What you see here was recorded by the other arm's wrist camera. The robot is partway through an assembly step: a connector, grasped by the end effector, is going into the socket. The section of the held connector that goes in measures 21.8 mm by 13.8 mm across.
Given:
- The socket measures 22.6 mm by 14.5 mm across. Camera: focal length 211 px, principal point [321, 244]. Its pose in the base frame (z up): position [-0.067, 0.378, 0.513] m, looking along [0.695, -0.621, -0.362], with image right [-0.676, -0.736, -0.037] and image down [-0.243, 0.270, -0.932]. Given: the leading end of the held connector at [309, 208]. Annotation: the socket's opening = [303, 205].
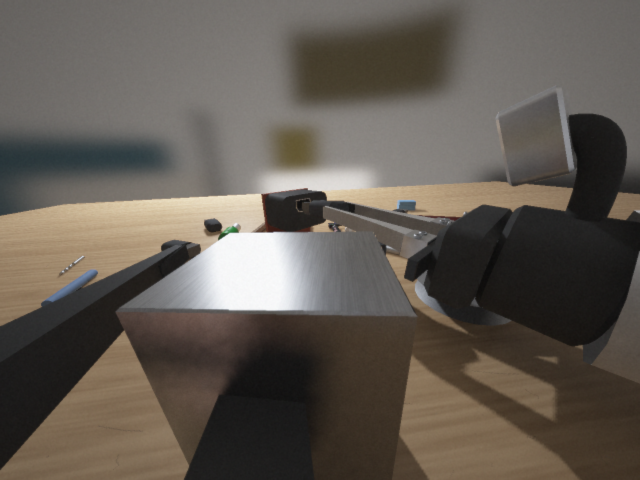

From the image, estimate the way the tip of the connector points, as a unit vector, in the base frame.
[1.00, -0.02, -0.09]
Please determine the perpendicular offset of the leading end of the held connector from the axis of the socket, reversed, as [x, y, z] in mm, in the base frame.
[0.0, -8.6, -0.3]
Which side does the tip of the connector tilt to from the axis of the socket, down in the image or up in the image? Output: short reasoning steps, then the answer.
Tip at [309, 208]
50 mm back along its center line: [337, 209]
If it were straight, that would be at [338, 213]
The difference has a component of 4.0 px up in the image
At about 0.94 px/mm, that's 4.0 / 0.94 = 4.3 mm
Its tail end leans asin(4.3 / 50) = 5° that way, so its tip points down in the image
Answer: Down
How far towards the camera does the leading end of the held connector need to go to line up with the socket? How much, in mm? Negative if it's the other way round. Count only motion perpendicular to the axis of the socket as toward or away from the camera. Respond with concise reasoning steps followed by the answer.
Tip at [309, 208], socket at [303, 205]
Gap along the axis ≈ 22.7 mm
Pushed straight in, it lands at [298, 205]
Its miss has a component of 5.0 px towards the camera
Scale that way ≈ 0.6 px/mm
Offset = 5.0 / 0.6 = 8.3 mm
Answer: -8.3
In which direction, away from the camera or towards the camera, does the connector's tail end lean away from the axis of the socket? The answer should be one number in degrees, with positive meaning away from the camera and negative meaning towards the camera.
-3
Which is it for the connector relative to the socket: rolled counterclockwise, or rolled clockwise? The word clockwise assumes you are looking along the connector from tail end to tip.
Clockwise
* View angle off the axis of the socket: 39°
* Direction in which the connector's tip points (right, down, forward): [-0.66, -0.16, 0.74]
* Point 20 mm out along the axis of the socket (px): [313, 206]
